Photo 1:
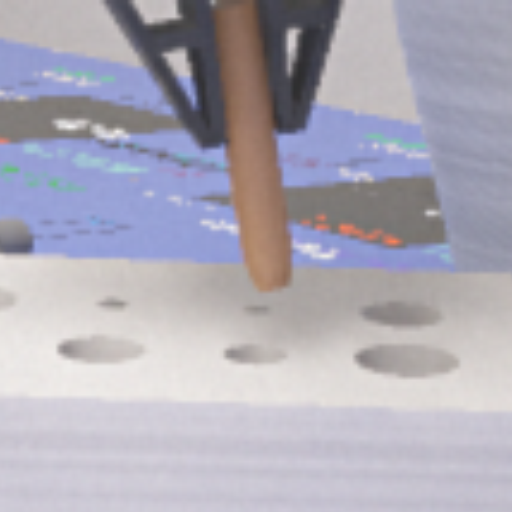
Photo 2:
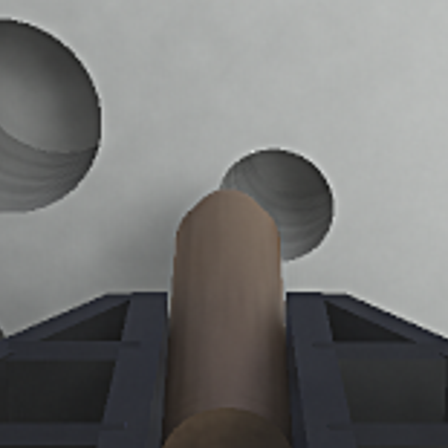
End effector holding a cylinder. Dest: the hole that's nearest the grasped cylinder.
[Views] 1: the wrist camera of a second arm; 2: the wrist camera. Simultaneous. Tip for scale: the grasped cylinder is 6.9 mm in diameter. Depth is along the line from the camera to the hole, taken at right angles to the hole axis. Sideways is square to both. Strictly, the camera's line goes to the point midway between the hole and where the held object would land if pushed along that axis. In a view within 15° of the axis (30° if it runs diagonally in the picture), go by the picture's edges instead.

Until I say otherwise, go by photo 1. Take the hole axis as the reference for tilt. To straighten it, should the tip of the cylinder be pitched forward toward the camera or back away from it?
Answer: The tip should be pitched back away from the camera.

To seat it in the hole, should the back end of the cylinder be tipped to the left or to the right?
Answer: right

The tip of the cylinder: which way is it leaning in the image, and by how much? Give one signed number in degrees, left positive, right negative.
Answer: -9°

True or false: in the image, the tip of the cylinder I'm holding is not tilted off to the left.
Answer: True

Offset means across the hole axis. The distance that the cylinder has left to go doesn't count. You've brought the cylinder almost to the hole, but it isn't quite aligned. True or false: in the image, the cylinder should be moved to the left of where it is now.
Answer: True

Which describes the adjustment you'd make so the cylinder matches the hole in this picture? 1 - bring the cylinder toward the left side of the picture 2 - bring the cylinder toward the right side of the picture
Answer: 1

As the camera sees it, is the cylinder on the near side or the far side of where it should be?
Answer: the near side

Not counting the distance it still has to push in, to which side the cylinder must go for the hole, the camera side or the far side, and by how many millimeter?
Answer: To the far side, 1 mm.

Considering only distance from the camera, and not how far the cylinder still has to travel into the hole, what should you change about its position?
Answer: Move it farther from the camera
